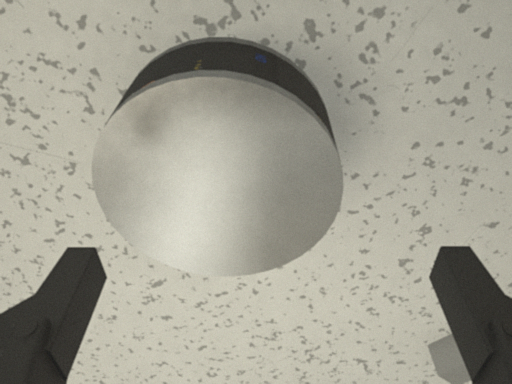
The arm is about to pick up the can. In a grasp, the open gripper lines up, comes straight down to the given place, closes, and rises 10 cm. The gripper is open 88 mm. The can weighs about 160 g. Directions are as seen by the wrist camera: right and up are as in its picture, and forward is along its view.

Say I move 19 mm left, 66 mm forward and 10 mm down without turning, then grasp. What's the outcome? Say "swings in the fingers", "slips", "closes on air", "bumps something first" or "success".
slips
